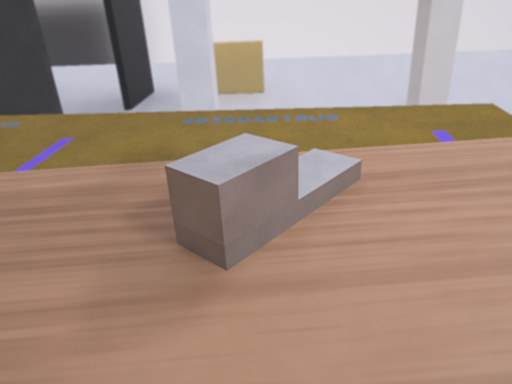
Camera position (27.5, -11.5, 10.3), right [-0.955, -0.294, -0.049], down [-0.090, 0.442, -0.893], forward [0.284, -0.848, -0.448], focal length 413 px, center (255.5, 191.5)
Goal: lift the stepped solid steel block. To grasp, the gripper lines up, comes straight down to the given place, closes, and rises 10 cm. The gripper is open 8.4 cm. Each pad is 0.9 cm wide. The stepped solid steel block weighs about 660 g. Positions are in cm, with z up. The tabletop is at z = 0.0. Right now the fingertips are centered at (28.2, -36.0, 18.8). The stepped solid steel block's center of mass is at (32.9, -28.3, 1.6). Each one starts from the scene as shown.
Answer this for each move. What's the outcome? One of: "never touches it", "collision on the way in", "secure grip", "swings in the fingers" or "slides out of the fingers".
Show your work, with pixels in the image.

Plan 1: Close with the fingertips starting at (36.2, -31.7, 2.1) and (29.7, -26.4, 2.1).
Open fingertips: (219, 151) and (320, 207)
Their height above the table: 2.1 cm
Way in: clear.
The fingers overlap it by 1.8 cm from their tips.
Width at the pads: 3.3 cm
Once gripped, the pads press on it about 5° from head-on.
Weight: about 660 g
Center of mass: (259, 190), 0.7 cm horizontally from the middle of where it's gripped
The pads can hold that.
Answer: secure grip

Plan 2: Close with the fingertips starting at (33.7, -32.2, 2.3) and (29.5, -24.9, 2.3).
Open fingertips: (264, 146) and (320, 220)
Their height above the table: 2.3 cm
Way in: clear.
The fingers overlap it by 1.6 cm from their tips.
They meet a corner or a slope.
That's too steep for friction to hold.
Answer: slides out of the fingers

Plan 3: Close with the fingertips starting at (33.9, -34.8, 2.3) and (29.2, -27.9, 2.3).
Open fingertips: (273, 131) and (337, 188)
Their height above the table: 2.3 cm
Way in: clear.
Between the pads: nothing. They close 0.8 cm to the side of it.
Answer: never touches it

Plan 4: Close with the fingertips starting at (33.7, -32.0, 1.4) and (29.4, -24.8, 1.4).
Open fingertips: (264, 163) and (320, 242)
Their height above the table: 1.4 cm
Way in: clear.
The fingers overlap it by 2.5 cm from their tips.
They meet a corner or a slope.
That's too steep for friction to hold.
Answer: slides out of the fingers

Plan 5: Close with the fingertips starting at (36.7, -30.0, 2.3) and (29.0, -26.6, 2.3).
Open fingertips: (199, 157) and (338, 200)
Their height above the table: 2.3 cm
Way in: clear.
The fingers overlap it by 1.5 cm from their tips.
Width at the pads: 3.2 cm
Once gripped, the pads press on it head-on.
Weight: about 660 g
Center of mass: (259, 190), 0.1 cm horizontally from the middle of where it's gripped
The pads can hold that.
Answer: secure grip

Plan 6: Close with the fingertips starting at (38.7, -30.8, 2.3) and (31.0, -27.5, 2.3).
Open fingertips: (172, 149) and (294, 187)
Their height above the table: 2.3 cm
Way in: clear.
The fingers overlap it by 1.6 cm from their tips.
Width at the pads: 3.1 cm
Once gripped, the pads press on it head-on.
Weight: about 660 g
Center of mass: (259, 190), 0.1 cm horizontally from the middle of where it's gripped
The pads can hold that.
Answer: secure grip
